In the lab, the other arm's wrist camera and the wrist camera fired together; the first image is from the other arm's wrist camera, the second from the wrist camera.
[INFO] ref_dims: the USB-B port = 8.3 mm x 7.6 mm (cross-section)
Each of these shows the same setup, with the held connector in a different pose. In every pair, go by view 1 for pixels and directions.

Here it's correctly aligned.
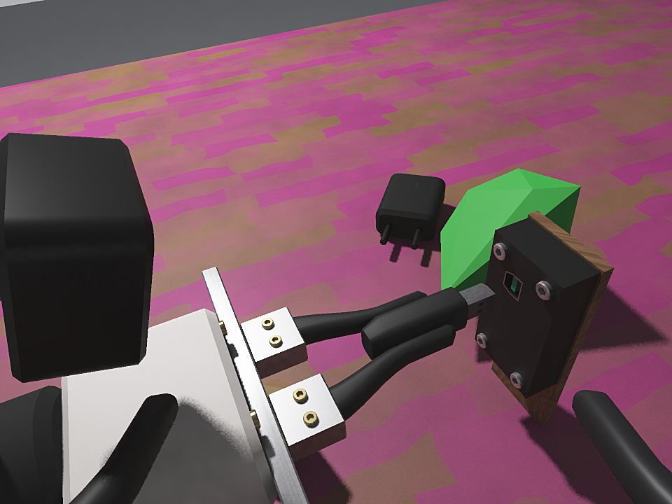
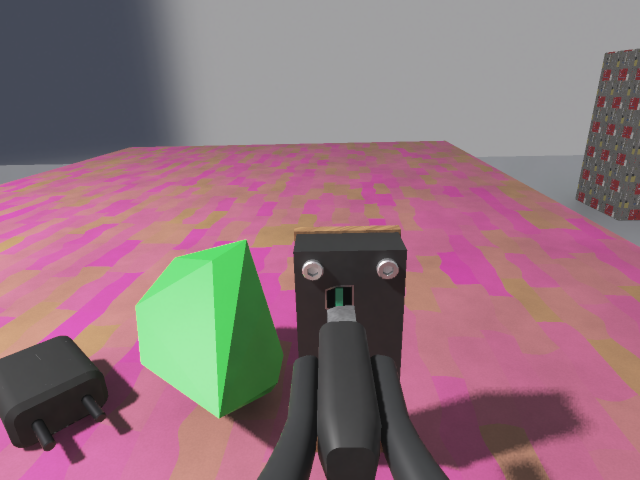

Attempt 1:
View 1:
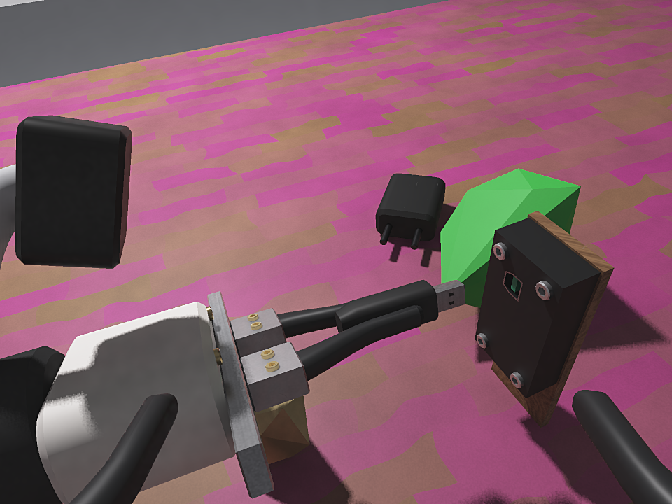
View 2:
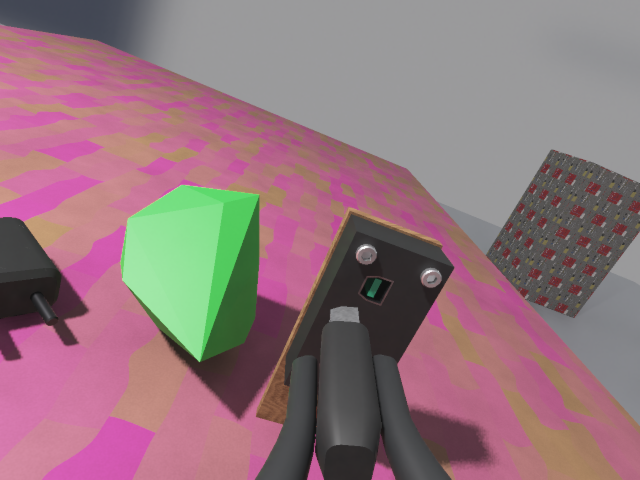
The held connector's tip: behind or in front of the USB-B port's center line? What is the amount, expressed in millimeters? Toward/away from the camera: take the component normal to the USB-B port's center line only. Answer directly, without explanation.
behind, 9.8 mm
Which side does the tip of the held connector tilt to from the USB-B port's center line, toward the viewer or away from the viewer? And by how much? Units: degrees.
toward, 2 deg
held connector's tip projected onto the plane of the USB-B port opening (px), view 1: (492, 277)
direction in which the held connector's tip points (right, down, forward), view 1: [0.94, -0.25, 0.22]
